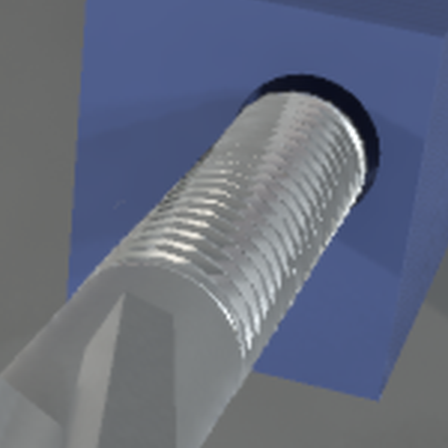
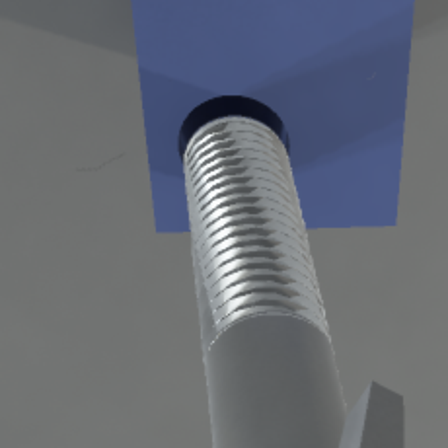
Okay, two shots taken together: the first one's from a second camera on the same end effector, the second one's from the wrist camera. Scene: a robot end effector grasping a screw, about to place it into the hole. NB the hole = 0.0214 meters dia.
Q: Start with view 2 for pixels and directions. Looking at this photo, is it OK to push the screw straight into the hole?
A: Yes. It's lined up and straight, so slide it straight in.
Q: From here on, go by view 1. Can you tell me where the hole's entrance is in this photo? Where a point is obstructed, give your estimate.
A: (305, 148)
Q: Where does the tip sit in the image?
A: (297, 158)
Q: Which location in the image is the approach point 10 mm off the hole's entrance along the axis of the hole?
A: (286, 172)
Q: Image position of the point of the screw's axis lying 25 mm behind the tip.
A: (246, 225)
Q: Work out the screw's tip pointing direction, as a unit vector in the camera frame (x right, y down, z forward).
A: [0.25, -0.45, 0.86]
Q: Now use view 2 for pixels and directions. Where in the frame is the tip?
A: (236, 160)
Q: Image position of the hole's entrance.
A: (234, 146)
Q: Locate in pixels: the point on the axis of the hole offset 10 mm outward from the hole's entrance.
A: (239, 173)
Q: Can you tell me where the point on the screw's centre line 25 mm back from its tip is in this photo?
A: (248, 233)
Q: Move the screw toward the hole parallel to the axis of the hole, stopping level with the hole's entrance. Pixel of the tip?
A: (234, 147)
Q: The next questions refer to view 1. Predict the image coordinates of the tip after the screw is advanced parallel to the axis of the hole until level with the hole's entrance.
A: (306, 147)
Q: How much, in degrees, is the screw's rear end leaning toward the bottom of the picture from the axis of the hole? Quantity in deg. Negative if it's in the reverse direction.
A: 0
